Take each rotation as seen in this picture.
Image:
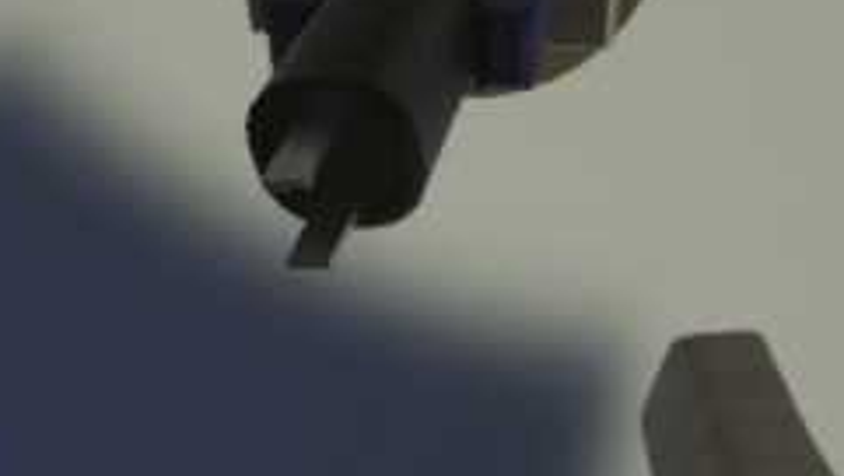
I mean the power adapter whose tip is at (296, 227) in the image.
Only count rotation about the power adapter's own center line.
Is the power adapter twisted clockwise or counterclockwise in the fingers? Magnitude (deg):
counterclockwise, 8.3°
